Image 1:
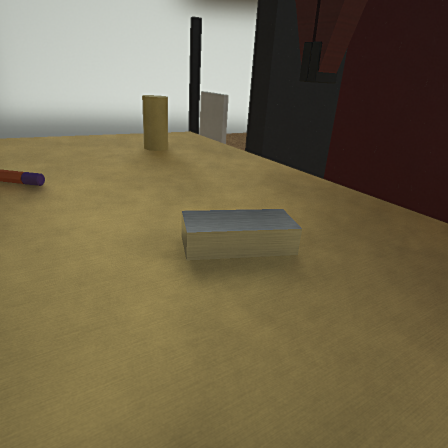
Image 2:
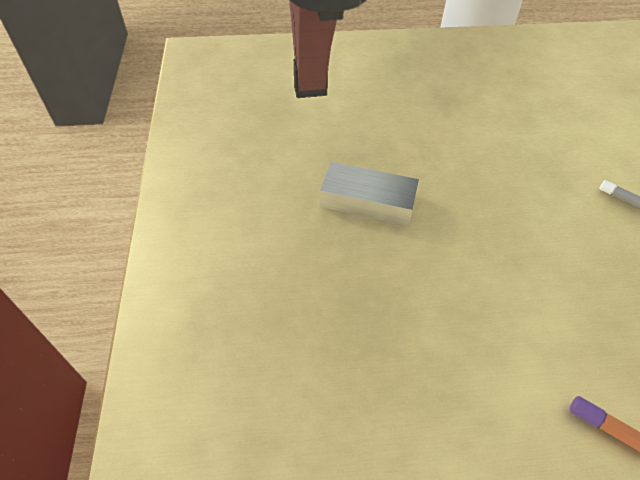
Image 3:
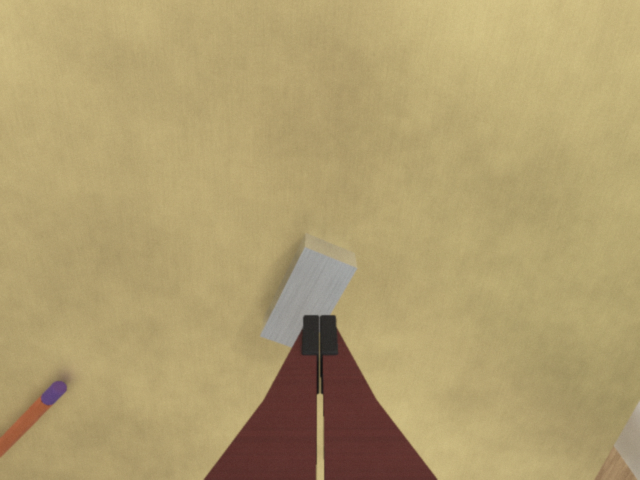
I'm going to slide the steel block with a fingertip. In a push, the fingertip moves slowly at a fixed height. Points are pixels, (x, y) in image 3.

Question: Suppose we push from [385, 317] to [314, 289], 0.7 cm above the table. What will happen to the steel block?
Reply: It slides, and turns counterclockwise by about 25° (seen from above).
